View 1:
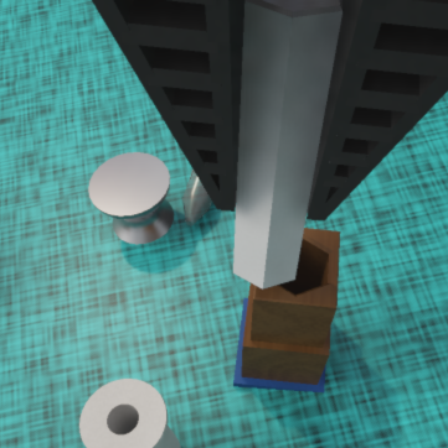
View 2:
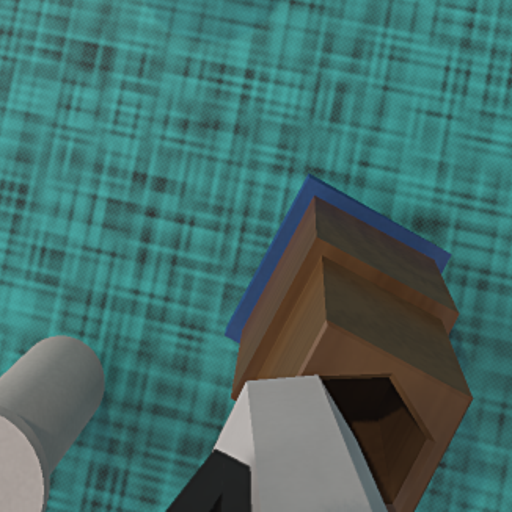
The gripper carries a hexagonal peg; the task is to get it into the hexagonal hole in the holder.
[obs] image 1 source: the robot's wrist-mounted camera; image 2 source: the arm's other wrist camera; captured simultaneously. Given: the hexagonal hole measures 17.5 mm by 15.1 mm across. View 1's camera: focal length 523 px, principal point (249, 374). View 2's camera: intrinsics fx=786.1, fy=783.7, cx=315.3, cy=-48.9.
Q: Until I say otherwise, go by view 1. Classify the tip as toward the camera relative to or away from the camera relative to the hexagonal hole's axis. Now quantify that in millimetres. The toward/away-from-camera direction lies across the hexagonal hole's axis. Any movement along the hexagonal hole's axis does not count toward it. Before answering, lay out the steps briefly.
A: View 1: tip at (265, 265), hexagonal hole at (298, 263)
View 2: tip at (284, 444), hexagonal hole at (355, 445)
Let g be the gap along the axis, d the offset away from view 1's camera, and s the offset to the right in view 1
s ≈ -8.0 mm
In view 1 it looks -1.9 mm out along the axis: 0.58 g + 0.81 d + 0.04 s = -1.9
In view 2 it looks -1.0 mm out along the axis: 0.51 g - 0.69 d + 0.52 s = -1.0
Solving: g = 1.8 mm, d = -3.2 mm
=> Toward, 3.2 mm
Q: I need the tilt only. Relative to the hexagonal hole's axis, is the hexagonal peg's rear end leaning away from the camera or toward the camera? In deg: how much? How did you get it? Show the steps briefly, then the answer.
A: If it were straight, the hexagonal peg would be seen about 35° from end-on
It's seen about 47° from end-on
Its rear end leans 47 - 35 = 12° away from the camera, so its tip points toward the camera
=> Away, 12°
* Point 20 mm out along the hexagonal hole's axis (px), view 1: (309, 208)
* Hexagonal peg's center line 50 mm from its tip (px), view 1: (290, 40)
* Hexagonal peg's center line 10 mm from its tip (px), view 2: (291, 482)
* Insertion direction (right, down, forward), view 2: [-0.02, 0.03, 1.00]
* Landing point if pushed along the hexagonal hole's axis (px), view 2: (284, 435)
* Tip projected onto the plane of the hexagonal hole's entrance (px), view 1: (264, 269)
